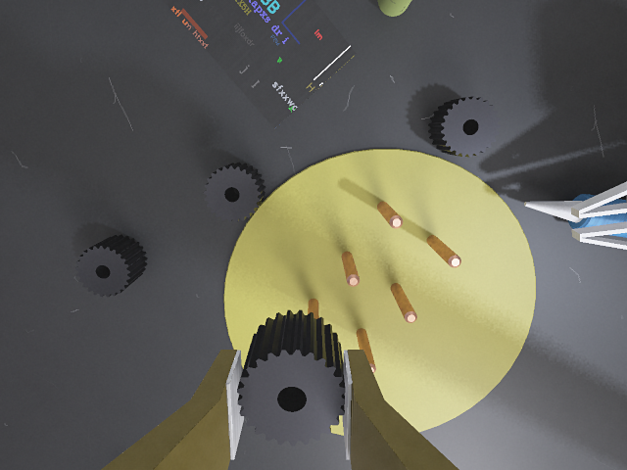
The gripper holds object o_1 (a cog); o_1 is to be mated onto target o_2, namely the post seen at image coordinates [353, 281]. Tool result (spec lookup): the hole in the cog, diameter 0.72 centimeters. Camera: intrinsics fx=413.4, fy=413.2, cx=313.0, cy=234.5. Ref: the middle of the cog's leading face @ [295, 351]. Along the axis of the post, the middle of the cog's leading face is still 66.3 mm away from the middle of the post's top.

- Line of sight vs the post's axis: 22°
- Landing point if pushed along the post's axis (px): [301, 275]

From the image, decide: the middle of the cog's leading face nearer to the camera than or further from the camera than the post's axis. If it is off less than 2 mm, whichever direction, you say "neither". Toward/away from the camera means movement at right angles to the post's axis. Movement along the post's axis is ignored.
Nearer
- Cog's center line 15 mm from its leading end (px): [293, 381]

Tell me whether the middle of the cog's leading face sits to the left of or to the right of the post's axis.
Left

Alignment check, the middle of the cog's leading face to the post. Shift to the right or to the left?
Right
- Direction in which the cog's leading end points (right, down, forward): [0.00, -0.25, 0.97]
